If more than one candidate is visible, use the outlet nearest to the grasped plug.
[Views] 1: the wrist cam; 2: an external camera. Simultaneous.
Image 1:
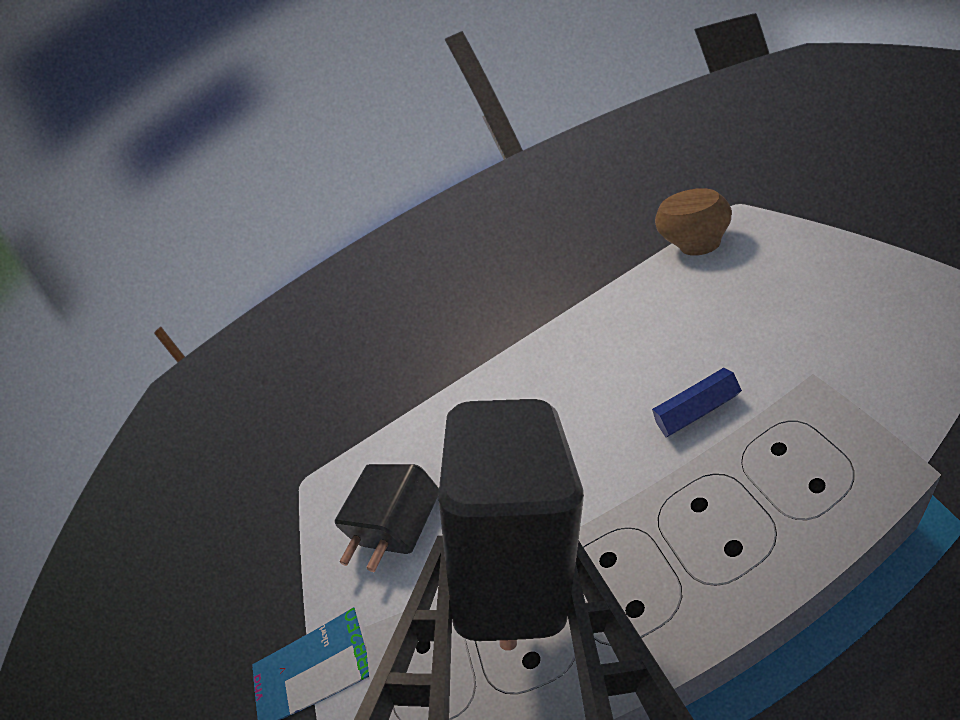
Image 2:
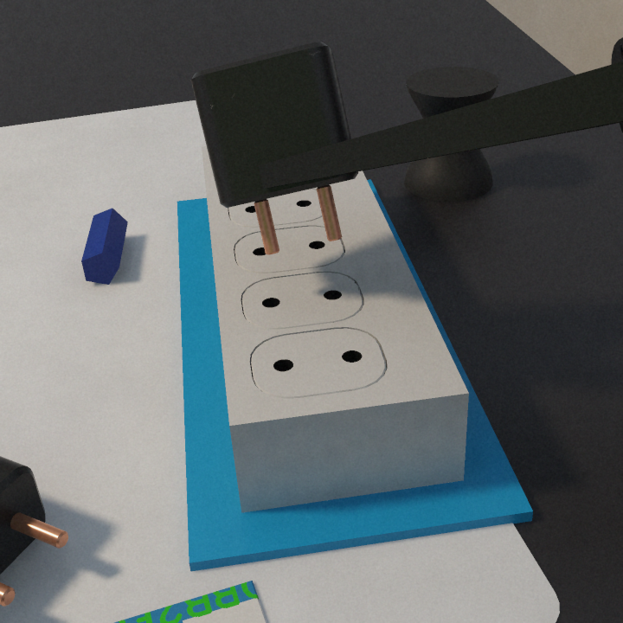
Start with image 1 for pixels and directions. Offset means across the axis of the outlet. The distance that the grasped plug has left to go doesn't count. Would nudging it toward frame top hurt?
No
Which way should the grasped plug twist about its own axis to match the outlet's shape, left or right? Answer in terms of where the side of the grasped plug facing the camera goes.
right
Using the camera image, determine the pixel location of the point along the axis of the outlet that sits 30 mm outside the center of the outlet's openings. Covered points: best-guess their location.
[476, 593]
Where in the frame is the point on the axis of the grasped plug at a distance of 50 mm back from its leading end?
[506, 461]
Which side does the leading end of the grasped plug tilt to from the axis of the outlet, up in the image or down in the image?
down
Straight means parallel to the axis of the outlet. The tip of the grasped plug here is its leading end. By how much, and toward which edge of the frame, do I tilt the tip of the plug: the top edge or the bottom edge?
12° toward the top edge
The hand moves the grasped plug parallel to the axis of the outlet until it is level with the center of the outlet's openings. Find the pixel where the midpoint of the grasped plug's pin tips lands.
[529, 636]
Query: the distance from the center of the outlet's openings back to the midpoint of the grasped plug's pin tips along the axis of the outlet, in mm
17 mm
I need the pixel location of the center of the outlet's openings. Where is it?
[521, 633]
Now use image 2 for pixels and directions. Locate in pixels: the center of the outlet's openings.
[301, 298]
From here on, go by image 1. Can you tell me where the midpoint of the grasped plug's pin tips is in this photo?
[506, 615]
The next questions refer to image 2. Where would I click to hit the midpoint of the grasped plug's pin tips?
[303, 246]
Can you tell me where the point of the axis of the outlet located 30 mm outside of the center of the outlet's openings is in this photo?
[295, 210]
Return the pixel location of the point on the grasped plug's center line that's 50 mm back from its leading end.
[265, 77]
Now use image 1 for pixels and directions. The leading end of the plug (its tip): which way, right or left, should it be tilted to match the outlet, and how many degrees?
Right, 23°
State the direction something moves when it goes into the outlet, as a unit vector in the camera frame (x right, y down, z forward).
[0.44, 0.74, 0.51]
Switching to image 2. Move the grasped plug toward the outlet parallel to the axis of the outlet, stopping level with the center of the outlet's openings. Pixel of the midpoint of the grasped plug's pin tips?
[307, 294]
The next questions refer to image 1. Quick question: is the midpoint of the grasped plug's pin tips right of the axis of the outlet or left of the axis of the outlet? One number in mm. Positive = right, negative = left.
2
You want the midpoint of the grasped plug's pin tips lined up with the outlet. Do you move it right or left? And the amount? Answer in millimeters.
left, 2 mm
